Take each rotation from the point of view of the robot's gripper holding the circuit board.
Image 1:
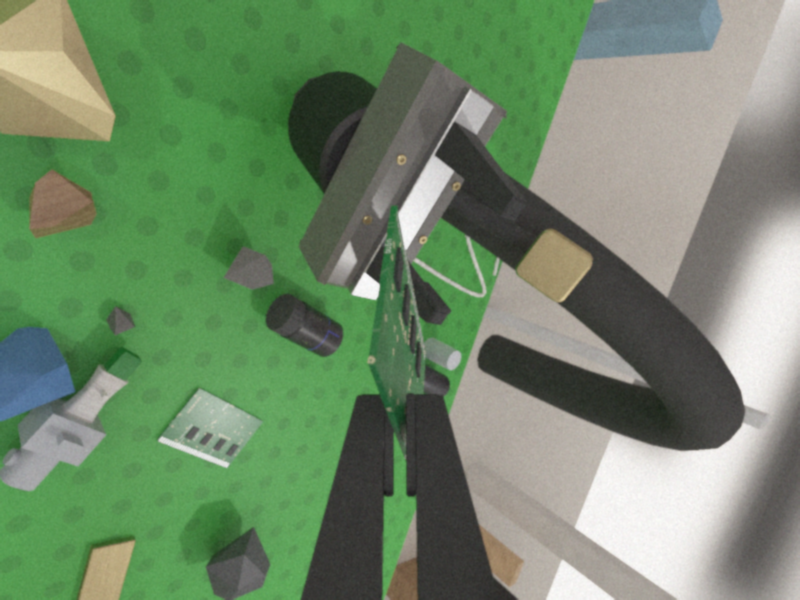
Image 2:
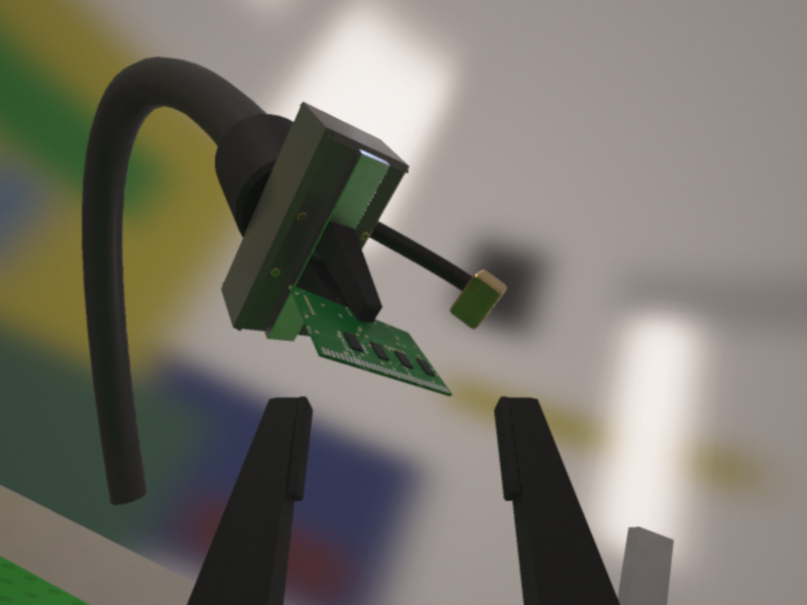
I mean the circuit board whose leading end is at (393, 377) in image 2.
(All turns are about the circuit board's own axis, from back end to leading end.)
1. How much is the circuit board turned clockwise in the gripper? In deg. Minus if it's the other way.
-8
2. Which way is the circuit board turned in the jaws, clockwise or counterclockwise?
counterclockwise
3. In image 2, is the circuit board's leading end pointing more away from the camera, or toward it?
toward
